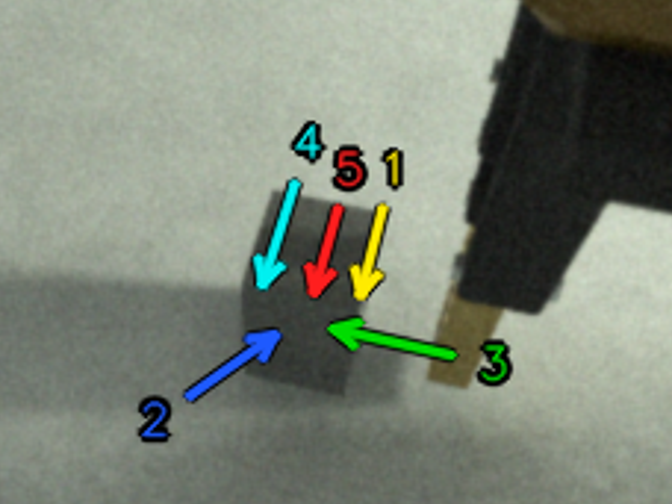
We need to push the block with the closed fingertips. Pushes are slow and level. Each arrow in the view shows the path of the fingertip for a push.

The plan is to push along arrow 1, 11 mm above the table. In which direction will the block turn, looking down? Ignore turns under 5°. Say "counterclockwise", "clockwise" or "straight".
clockwise
